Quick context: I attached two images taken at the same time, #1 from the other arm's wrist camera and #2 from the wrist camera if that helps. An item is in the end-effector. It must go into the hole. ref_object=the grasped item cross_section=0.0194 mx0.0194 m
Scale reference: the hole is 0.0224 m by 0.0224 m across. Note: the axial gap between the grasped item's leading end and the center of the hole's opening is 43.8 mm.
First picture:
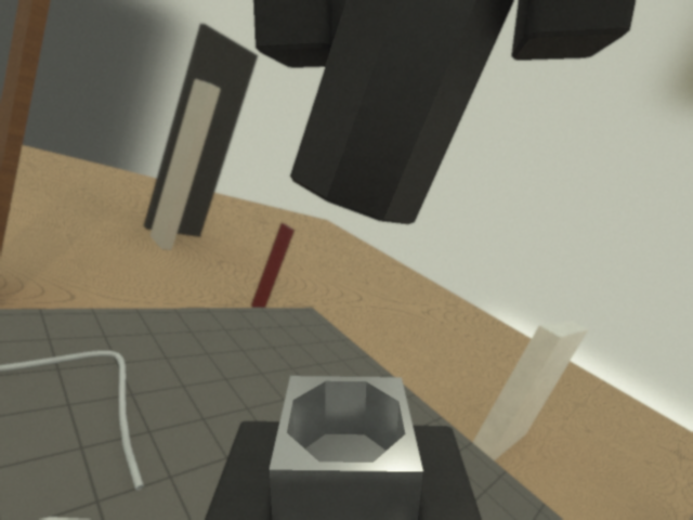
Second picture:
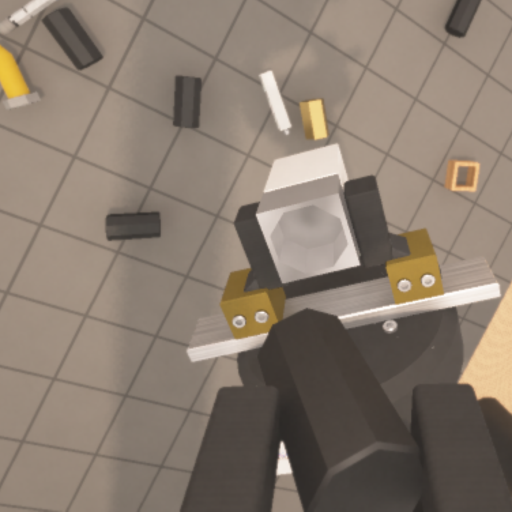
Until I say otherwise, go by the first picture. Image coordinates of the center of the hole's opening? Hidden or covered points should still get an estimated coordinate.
(346, 416)
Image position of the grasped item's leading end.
(351, 198)
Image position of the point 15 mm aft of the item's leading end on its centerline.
(388, 100)
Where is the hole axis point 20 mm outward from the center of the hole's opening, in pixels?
(348, 326)
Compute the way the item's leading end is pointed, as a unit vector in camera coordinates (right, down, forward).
[-0.35, 0.88, 0.31]
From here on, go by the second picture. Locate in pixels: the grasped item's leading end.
(303, 347)
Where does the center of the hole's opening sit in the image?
(309, 240)
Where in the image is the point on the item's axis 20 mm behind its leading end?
(331, 410)
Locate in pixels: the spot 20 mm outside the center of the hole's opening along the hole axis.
(305, 277)
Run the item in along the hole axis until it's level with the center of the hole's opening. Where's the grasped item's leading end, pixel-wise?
(311, 248)
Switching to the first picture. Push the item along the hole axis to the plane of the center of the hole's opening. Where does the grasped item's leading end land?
(346, 427)
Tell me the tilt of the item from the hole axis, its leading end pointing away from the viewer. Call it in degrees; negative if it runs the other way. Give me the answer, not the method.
1
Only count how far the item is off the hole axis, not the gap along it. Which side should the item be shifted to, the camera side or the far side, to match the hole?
The far side, 3.0 mm.
